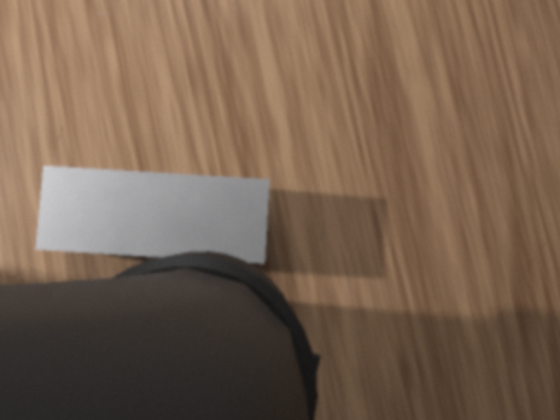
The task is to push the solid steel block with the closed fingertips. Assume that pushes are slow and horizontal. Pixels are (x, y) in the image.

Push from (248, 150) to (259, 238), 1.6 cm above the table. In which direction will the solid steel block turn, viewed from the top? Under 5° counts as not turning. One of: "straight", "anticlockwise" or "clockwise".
clockwise
